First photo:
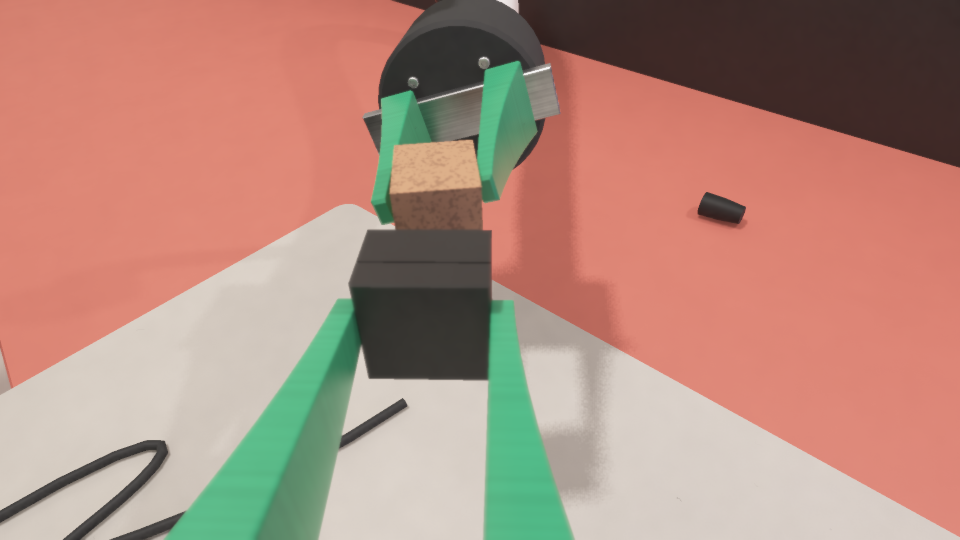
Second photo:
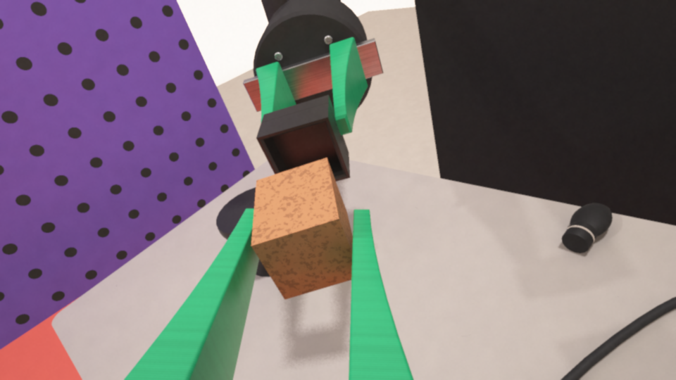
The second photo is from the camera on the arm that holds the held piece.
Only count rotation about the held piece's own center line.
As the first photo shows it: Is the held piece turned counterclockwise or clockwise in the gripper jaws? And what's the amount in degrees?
clockwise, 15 degrees
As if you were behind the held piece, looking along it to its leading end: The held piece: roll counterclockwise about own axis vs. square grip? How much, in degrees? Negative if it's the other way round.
15
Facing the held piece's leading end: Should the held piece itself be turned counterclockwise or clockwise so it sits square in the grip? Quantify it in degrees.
counterclockwise, 15 degrees
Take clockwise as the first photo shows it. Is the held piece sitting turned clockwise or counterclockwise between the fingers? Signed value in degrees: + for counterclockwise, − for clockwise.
-15
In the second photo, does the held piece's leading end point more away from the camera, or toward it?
away
